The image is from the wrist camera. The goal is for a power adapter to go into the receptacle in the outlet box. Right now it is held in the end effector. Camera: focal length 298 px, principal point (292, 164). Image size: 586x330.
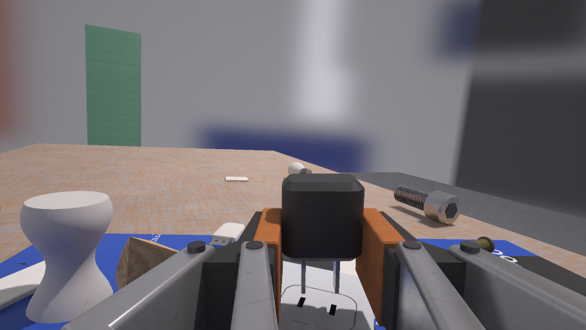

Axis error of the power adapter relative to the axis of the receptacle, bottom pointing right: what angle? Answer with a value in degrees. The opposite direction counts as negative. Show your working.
Bottom at (319, 289)
30 mm back along its center line: (321, 215)
If it were straight, that would be at (326, 215)
The difference has a component of 5.3 px left
At about 2.71 px/mm, that's 5.3 / 2.71 = 2.0 mm
Its upper end leans asin(2.0 / 30) = 4° that way, so its bottom points right
So: +4
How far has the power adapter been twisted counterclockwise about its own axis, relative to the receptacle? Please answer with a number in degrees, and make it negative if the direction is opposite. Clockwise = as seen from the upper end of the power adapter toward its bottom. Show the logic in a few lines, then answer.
Across its bottom, its midline runs from (301, 289) to (337, 289)
Matched to the receptacle, that would run from (301, 286) to (337, 292)
So it's rolled about 16° counterclockwise
So: +16
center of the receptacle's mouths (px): (316, 305)
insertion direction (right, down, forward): [-0.08, 0.99, 0.14]
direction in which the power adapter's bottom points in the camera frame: [0.00, 0.98, 0.18]
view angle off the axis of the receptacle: 57 deg
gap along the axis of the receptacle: 7.5 mm
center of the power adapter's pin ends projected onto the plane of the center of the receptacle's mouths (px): (317, 307)
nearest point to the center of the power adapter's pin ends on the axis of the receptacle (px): (318, 288)
